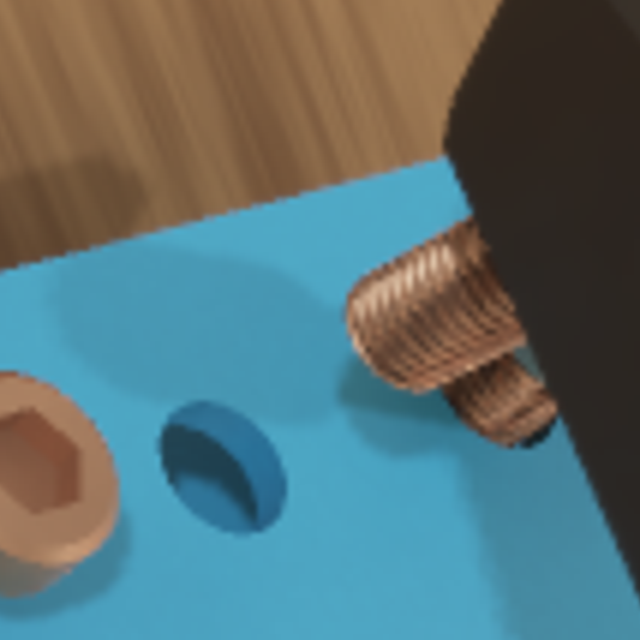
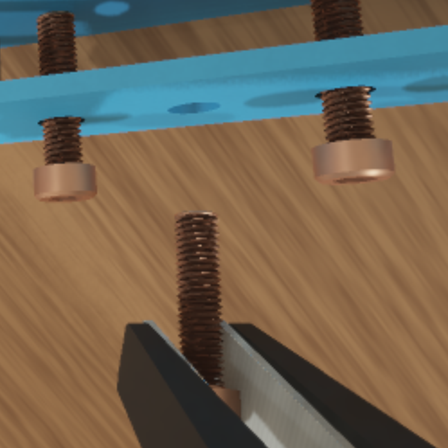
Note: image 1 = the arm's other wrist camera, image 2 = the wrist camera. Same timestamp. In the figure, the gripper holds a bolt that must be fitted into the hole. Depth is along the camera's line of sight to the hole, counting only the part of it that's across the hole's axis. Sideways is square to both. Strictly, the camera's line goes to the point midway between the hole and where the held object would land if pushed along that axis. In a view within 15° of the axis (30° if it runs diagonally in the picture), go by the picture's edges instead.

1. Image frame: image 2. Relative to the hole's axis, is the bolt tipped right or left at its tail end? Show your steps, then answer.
Tip at x=196, y=214
20 mm back along its center line: x=201, y=352
If it were straight, that would be at x=207, y=353
The difference has a component of 5.9 px left
At about 7.86 px/mm, that's 5.9 / 7.86 = 0.8 mm
Its tail end leans asin(0.8 / 20) = 2° that way, so its tip points right
So: Left
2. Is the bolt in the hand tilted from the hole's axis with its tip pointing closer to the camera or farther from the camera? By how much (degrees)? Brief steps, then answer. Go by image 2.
If it were straight, the bolt would be seen about 83° from end-on
It's seen about 77° from end-on
Its tail end leans 83 - 77 = 6° closer to the camera, so its tip points farther from the camera
So: 6° farther
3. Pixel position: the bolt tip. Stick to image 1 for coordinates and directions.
x=395, y=333
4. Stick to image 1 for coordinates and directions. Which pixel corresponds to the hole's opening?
x=223, y=467
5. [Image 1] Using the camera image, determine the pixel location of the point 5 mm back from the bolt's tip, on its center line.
x=459, y=298
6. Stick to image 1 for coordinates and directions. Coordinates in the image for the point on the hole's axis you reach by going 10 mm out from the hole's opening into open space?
x=320, y=389
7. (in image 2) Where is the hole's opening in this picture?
x=193, y=108
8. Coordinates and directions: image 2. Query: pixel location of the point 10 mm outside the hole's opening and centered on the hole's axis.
x=199, y=174
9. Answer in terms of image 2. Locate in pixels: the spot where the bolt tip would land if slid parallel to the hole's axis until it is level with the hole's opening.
x=187, y=109
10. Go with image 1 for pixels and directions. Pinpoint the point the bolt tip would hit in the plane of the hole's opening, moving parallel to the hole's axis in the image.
x=234, y=460
